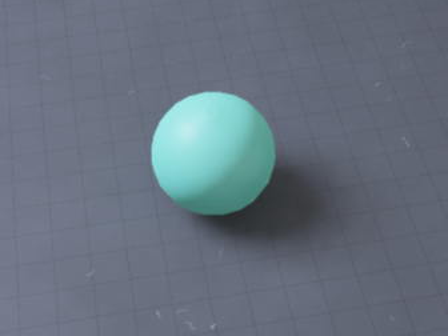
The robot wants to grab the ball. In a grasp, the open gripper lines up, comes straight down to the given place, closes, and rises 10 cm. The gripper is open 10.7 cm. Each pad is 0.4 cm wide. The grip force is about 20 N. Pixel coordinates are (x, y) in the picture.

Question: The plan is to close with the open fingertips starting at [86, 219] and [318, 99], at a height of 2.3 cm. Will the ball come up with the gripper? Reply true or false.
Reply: true
